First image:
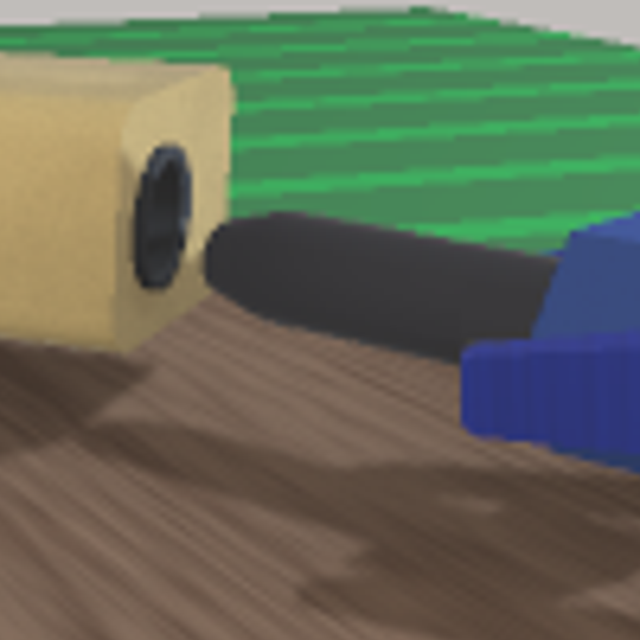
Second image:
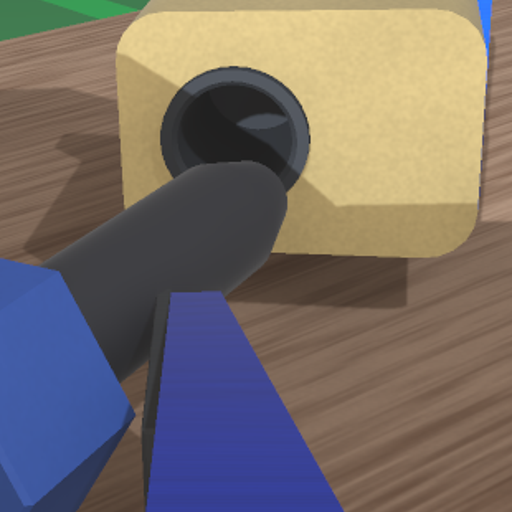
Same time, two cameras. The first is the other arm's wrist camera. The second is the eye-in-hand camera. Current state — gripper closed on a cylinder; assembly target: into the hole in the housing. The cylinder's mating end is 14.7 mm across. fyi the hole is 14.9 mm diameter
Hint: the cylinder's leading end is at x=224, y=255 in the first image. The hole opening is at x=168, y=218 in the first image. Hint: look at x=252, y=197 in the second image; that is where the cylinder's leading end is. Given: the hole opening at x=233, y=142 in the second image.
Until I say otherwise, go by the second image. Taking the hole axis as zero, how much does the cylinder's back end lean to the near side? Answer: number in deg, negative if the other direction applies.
-7

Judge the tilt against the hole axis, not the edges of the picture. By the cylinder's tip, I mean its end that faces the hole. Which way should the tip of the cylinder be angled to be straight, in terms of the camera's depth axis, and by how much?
Away from the camera, 7°

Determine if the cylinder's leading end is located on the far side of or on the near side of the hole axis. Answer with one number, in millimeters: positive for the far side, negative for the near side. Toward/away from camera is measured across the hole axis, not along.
3.5

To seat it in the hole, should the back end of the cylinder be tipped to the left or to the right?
right

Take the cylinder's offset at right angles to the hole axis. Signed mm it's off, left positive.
-4.6 mm

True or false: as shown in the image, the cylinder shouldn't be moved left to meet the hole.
False
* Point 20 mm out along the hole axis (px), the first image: x=321, y=233
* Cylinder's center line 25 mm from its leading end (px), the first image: x=391, y=289
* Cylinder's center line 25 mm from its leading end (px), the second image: x=148, y=273
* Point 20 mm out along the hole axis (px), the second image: x=210, y=199
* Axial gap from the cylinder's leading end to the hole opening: 6.8 mm
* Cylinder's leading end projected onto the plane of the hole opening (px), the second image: x=259, y=177
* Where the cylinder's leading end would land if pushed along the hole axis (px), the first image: x=174, y=250

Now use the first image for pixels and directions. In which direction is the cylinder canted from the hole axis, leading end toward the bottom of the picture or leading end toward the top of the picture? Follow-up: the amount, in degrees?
Up, 4°
